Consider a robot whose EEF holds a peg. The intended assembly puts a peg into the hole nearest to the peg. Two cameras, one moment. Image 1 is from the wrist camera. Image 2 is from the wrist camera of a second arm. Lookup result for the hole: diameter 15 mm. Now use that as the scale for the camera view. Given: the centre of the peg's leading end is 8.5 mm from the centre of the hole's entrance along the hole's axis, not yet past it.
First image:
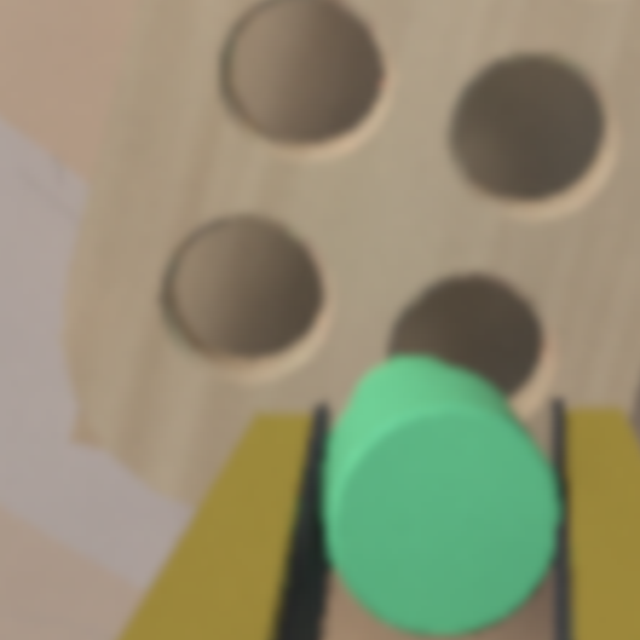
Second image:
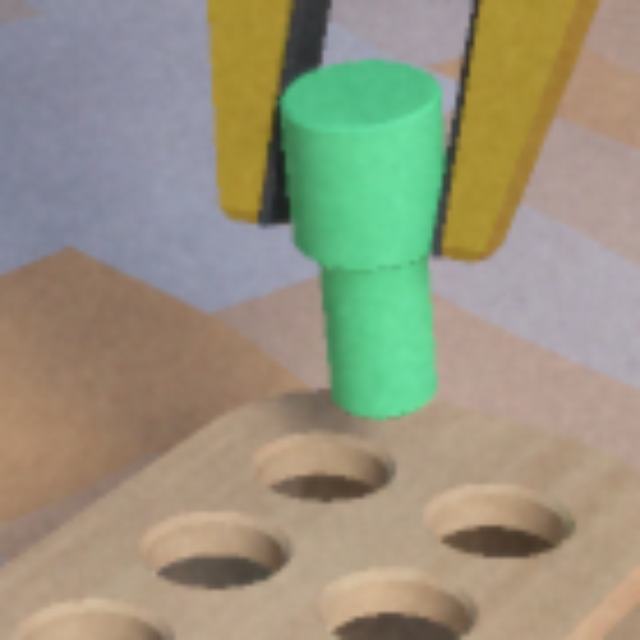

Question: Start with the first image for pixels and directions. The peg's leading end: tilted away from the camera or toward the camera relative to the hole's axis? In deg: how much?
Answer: Away, 6 degrees

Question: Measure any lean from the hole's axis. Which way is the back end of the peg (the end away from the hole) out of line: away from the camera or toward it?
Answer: Toward it
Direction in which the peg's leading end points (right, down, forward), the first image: [-0.15, -0.02, 0.99]
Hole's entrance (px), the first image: (472, 355)
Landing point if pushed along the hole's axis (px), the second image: (381, 459)
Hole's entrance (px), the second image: (323, 466)

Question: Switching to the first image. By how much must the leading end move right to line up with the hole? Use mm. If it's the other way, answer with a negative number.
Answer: 6.1
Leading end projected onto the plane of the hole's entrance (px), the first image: (411, 392)
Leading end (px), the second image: (384, 394)
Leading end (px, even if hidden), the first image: (411, 419)
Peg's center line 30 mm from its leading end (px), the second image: (365, 160)
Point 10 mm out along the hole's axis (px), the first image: (475, 385)

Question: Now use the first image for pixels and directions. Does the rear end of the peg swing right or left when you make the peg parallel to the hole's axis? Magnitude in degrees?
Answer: Left, 4 degrees

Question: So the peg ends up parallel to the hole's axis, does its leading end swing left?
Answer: No
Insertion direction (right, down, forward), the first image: [-0.08, -0.14, 0.99]

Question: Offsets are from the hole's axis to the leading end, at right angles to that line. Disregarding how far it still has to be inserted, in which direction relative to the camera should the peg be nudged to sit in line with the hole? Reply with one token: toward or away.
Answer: toward

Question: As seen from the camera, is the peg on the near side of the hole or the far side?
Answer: far

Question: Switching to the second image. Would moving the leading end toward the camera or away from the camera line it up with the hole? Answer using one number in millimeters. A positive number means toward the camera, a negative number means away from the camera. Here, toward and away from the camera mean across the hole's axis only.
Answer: 2.1

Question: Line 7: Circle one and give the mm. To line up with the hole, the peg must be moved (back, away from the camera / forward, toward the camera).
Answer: Forward, toward the camera, 2.1 mm

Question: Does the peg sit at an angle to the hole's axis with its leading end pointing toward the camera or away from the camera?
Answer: Away
